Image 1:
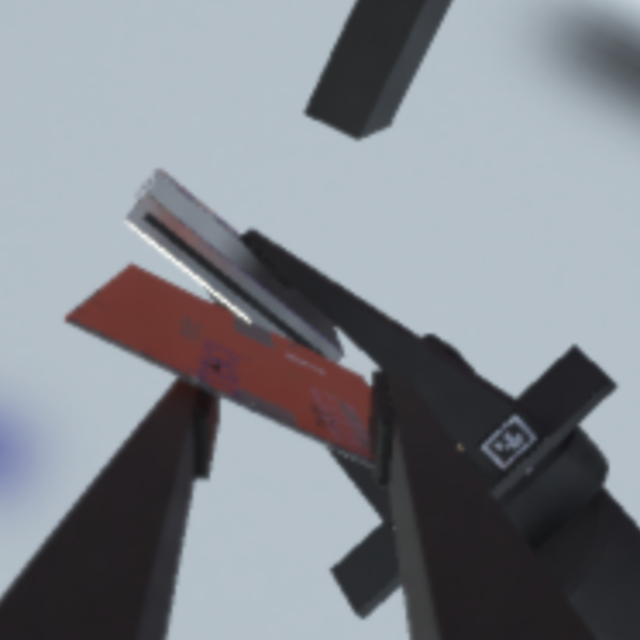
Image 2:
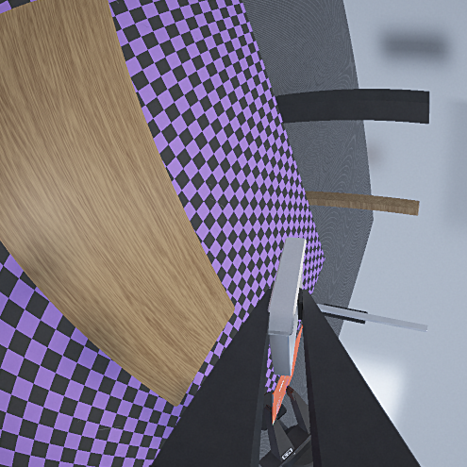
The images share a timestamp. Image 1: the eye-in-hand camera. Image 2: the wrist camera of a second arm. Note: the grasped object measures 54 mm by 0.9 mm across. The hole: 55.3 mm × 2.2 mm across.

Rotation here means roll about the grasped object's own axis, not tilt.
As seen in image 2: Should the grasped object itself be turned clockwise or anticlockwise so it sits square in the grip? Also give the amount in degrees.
clockwise, 24 degrees
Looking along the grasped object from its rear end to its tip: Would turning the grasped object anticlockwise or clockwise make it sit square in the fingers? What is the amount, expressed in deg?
anticlockwise, 24 degrees
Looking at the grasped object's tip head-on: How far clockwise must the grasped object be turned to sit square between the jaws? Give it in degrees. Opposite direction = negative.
24
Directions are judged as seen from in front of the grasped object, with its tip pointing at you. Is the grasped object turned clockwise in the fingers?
no
